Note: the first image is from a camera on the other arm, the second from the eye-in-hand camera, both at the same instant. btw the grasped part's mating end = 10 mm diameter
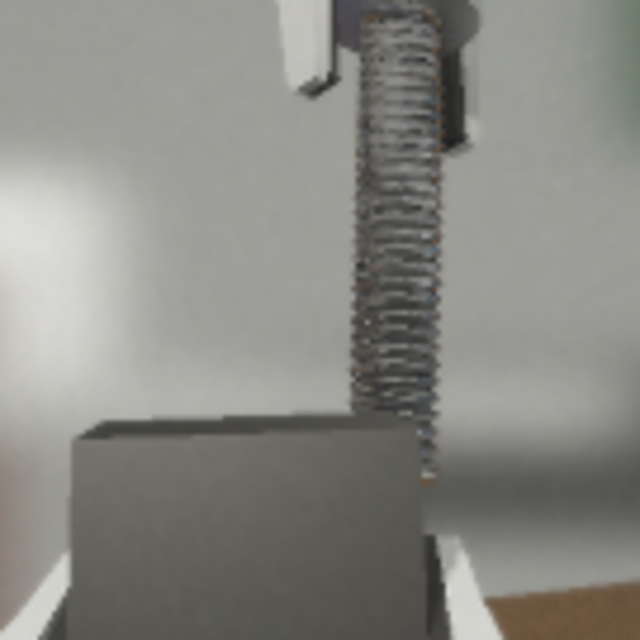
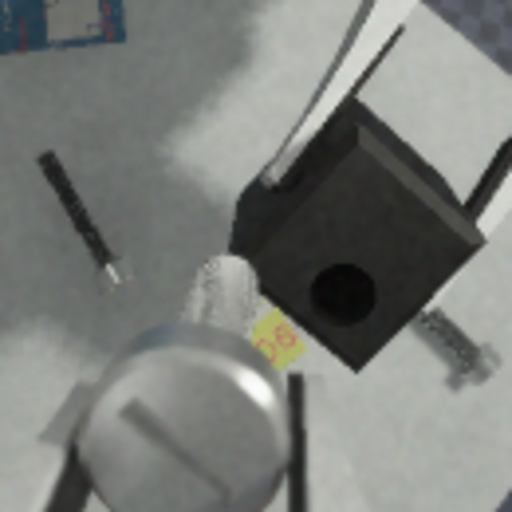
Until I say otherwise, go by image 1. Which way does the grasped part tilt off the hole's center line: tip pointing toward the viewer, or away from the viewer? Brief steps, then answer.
Tip at [391, 482]
50 mm back along its center line: [400, 51]
If it were straight, that would be at [371, 68]
The difference has a component of 18.4 px toward the viewer
At about 4.64 px/mm, that's 18.4 / 4.64 = 4.0 mm
Its tail end leans asin(4.0 / 50) = 5° that way, so its tip points away from the viewer
So: away

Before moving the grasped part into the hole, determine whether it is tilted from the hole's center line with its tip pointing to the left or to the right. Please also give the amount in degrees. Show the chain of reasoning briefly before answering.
Tip at [391, 482]
50 mm back along its center line: [400, 51]
If it were straight, that would be at [371, 68]
The difference has a component of 27.7 px to the right
At about 8.42 px/mm, that's 27.7 / 8.42 = 3.3 mm
Its tail end leans asin(3.3 / 50) = 4° that way, so its tip points to the left
So: left, 4°

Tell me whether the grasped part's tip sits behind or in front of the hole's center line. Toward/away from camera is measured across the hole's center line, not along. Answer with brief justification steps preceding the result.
Image 1: tip at [391, 482], hole at [242, 470]
Image 2: tip at [226, 284], hole at [342, 295]
Let g be the gap along the axis, d the offset away from image 1's camera, and s the offset to the right in image 1
s ≈ 14.9 mm
In image 1 it looks -1.4 mm out along the axis: 0.97 g - 0.23 d + 0.02 s = -1.4
In image 2 it looks -17.1 mm across the axis (right is positive): -0.75 d - 0.66 s = -17.1
Solving: g = 0.5 mm, d = 9.7 mm
So: behind

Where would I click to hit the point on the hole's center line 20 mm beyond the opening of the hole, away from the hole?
[241, 275]

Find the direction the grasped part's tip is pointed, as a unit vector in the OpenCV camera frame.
[-0.05, 0.97, -0.24]

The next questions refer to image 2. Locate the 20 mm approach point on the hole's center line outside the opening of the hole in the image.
[351, 347]

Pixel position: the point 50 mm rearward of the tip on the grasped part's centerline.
[194, 401]

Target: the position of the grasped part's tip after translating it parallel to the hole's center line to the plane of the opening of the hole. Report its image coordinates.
[226, 283]

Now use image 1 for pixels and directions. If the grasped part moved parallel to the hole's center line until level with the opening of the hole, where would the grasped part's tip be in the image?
[391, 488]
